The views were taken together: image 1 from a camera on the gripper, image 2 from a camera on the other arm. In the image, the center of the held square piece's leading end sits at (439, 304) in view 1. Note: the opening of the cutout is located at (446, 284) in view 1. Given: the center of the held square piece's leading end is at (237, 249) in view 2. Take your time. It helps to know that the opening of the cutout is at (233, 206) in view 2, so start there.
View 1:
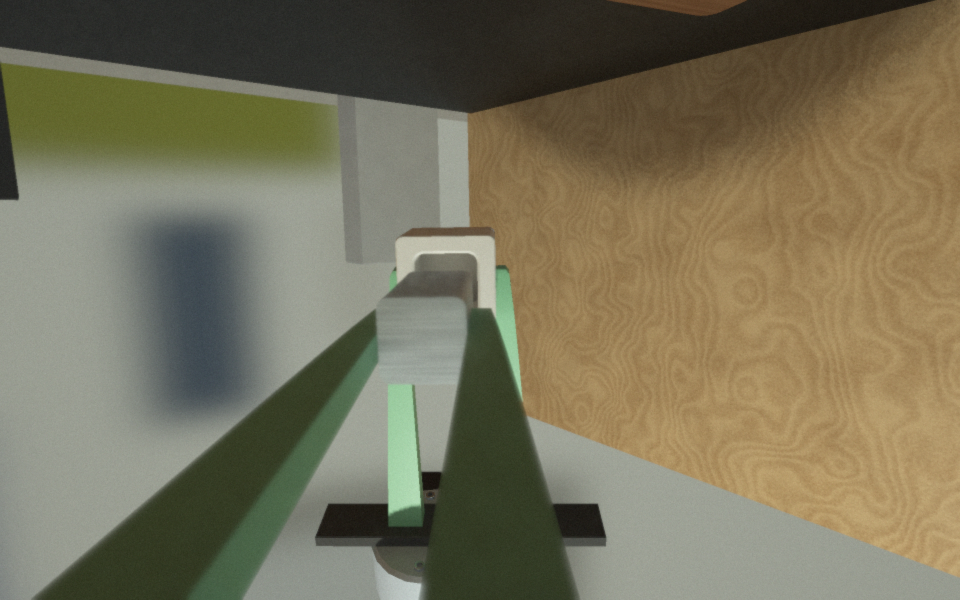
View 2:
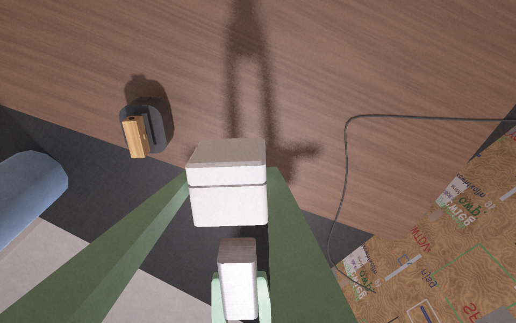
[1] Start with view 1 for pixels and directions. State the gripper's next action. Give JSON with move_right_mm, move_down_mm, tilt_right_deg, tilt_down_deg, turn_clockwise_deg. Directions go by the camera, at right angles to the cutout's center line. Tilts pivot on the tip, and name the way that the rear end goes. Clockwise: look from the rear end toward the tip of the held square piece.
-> {"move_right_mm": -0.3, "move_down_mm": -0.5, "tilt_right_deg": 0, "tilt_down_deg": 2, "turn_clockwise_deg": 0}
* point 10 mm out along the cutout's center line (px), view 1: (443, 290)
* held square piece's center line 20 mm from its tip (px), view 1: (432, 318)
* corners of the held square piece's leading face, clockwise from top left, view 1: (404, 271), (472, 270), (473, 336), (407, 337)
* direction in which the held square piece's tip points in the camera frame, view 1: [0.02, -0.19, 0.98]
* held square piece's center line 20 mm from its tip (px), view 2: (239, 276)
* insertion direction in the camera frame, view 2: [-0.04, -0.92, -0.39]
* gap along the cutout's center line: 2.77 cm
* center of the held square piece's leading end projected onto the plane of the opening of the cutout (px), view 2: (233, 206)
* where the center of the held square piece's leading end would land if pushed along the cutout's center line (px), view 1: (447, 286)

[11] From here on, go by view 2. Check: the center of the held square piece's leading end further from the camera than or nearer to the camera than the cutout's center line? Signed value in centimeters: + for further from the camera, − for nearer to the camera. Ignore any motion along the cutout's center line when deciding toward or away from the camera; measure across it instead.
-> -0.05
